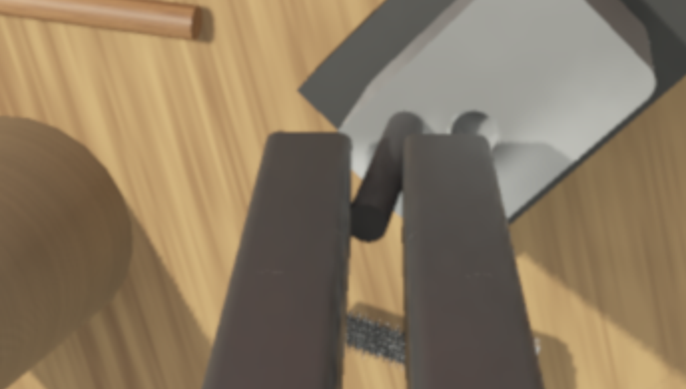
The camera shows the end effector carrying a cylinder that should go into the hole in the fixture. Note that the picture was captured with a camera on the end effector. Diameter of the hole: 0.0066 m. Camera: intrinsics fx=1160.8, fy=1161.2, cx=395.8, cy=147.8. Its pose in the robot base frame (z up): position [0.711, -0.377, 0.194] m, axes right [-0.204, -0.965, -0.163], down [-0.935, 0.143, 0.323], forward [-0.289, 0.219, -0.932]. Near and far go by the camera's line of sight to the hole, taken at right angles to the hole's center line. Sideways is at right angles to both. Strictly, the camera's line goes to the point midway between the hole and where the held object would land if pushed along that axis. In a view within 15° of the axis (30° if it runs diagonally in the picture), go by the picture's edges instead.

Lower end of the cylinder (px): (405, 128)
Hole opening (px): (473, 134)
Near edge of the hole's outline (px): (482, 113)
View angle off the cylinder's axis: 25 degrees
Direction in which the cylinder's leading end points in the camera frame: [0.17, -0.41, 0.90]

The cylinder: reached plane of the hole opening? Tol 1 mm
Yes
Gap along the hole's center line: 0.4 mm
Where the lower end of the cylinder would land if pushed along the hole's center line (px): (405, 127)

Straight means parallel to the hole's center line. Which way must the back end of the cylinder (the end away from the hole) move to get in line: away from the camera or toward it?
Toward it

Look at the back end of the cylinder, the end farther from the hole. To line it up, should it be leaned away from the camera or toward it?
Toward it

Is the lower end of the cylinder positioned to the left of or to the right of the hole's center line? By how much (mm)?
9.2 mm left

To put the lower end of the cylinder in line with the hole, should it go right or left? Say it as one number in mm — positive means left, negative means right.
-9.2

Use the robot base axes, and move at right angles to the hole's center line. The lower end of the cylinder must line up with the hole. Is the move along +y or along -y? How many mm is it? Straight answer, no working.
9.3 mm -y

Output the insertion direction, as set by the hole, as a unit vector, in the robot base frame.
[0.00, 0.00, -1.00]

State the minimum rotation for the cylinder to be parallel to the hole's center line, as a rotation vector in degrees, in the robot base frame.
[1, 5, 0]

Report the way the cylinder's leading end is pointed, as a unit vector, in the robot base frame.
[0.09, -0.02, -1.00]
